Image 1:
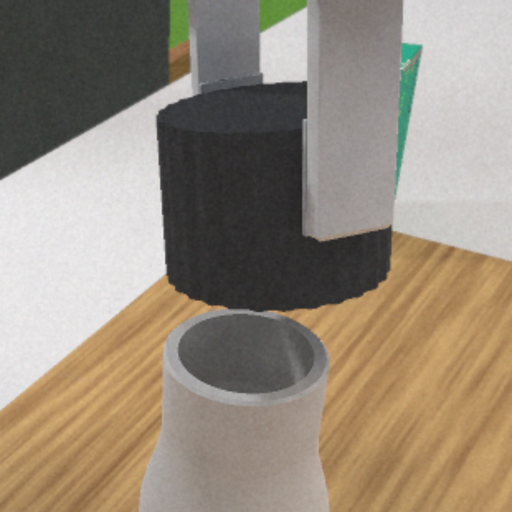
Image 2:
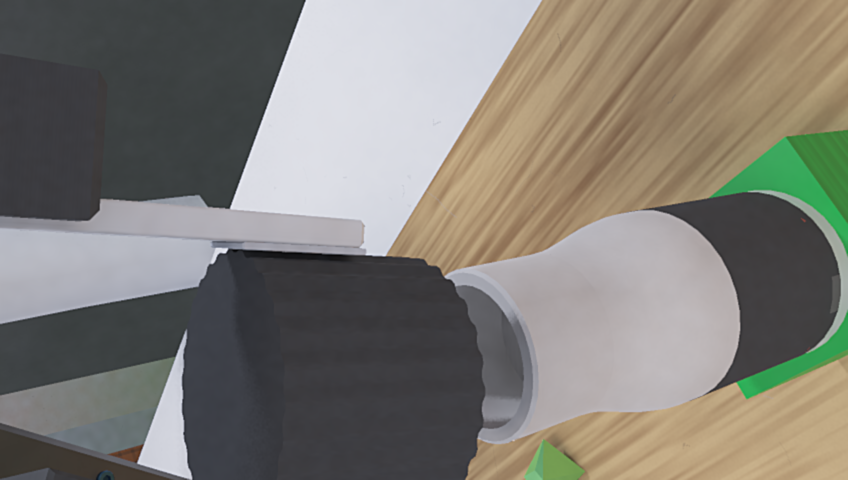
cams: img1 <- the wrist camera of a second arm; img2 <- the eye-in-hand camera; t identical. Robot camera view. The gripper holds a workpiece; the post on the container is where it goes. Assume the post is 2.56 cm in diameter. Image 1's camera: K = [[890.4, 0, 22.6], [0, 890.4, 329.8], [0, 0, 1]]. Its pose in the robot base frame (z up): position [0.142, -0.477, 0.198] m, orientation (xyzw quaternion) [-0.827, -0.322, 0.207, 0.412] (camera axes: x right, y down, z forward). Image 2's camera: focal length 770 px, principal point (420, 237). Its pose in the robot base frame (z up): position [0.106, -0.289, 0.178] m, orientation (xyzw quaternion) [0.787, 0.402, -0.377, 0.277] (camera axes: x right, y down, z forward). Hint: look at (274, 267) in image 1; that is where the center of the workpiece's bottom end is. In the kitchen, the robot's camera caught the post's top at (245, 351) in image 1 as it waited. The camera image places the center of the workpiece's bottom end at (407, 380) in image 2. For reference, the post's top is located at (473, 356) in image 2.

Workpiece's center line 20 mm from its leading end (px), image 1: (272, 135)
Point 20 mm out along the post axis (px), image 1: (254, 240)
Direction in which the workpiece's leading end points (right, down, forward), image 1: [0.13, 0.90, 0.41]
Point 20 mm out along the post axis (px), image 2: (354, 390)
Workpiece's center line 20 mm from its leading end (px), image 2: (261, 389)
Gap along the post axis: 14.3 mm
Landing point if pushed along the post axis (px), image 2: (491, 356)
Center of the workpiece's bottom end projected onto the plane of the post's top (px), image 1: (267, 344)
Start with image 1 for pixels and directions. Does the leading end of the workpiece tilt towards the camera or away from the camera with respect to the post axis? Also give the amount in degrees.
Towards, 9°
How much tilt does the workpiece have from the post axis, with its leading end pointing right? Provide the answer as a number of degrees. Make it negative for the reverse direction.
6
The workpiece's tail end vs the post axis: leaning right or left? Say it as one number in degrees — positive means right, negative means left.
-6
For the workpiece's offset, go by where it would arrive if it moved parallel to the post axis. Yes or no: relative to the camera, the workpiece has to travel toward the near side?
Yes
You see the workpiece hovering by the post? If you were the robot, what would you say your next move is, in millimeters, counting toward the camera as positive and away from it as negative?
+2.4 mm
